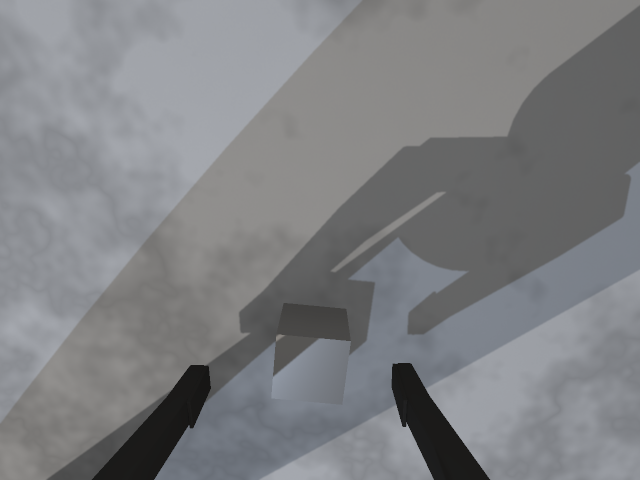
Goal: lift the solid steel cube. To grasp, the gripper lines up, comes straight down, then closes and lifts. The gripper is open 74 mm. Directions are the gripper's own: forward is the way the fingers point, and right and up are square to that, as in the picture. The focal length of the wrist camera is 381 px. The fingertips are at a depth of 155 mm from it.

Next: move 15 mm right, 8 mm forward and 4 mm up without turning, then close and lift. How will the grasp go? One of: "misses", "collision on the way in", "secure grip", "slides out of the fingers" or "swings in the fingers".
secure grip
